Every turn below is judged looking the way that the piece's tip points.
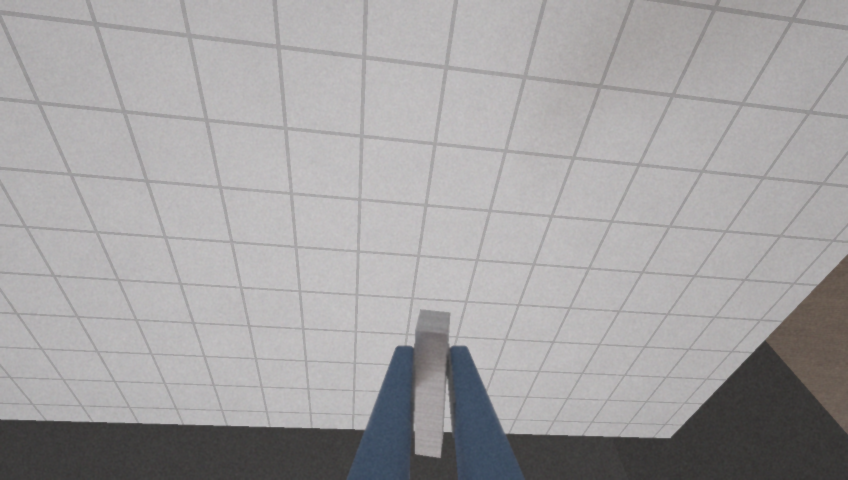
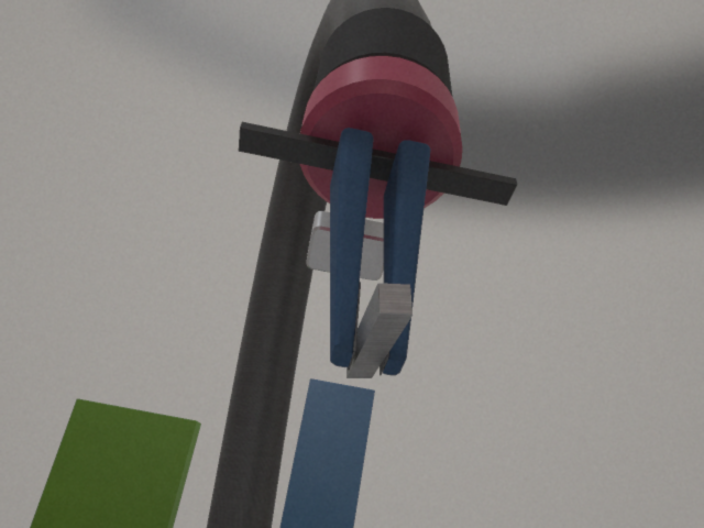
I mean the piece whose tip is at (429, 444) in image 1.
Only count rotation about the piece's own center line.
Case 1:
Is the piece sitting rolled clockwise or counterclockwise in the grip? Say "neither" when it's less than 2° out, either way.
clockwise
